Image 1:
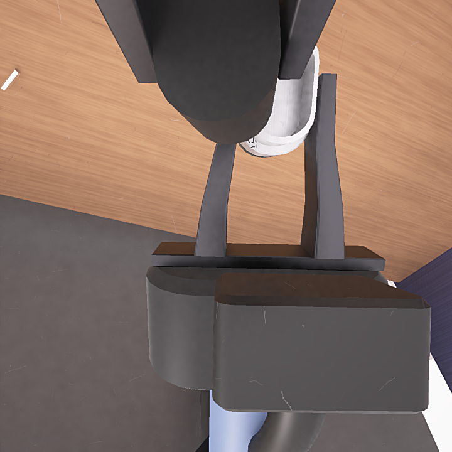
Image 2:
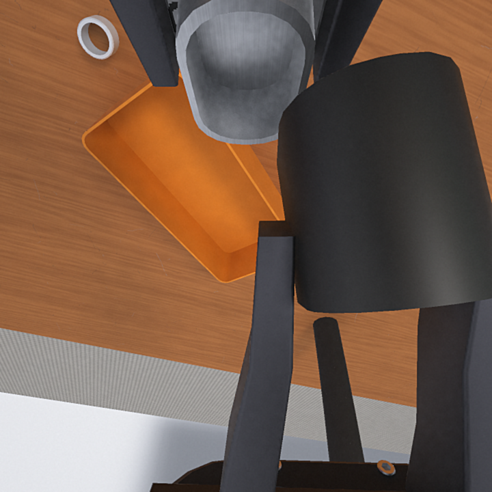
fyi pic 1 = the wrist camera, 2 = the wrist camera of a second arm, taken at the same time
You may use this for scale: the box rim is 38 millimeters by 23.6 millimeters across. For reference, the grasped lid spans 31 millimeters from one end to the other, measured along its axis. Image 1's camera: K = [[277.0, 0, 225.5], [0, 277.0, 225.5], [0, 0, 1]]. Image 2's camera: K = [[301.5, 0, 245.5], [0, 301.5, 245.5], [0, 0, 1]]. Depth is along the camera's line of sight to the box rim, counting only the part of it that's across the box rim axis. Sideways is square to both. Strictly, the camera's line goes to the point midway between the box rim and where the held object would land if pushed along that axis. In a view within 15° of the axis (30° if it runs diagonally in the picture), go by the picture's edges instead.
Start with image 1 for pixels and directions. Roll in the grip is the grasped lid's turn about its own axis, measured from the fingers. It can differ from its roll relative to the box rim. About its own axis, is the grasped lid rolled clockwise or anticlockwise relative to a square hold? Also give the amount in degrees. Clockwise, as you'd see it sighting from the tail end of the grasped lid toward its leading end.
1 deg anticlockwise

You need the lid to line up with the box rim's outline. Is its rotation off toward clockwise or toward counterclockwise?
It's off toward counterclockwise.

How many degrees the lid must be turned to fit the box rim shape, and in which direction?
4° clockwise

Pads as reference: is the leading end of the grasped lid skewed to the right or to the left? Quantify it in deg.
7 deg right
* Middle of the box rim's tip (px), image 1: [284, 87]
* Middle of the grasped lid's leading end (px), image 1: [228, 77]
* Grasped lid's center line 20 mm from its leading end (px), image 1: [220, 44]
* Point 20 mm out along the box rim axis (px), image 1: [299, 68]
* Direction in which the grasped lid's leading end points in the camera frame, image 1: [0.12, -0.13, 0.99]
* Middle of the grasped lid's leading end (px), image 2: [347, 134]
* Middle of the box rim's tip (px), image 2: [246, 92]
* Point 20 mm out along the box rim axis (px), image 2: [246, 186]
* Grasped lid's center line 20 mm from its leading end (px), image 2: [366, 235]
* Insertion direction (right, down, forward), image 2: [0.00, -0.98, 0.21]
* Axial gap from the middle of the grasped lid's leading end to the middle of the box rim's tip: 9.0 mm
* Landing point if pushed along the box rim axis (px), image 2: [344, 93]
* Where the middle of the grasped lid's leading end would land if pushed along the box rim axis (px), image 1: [228, 85]

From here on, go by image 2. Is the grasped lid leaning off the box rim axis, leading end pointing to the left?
Yes

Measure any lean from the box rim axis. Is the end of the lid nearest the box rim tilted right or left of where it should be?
left
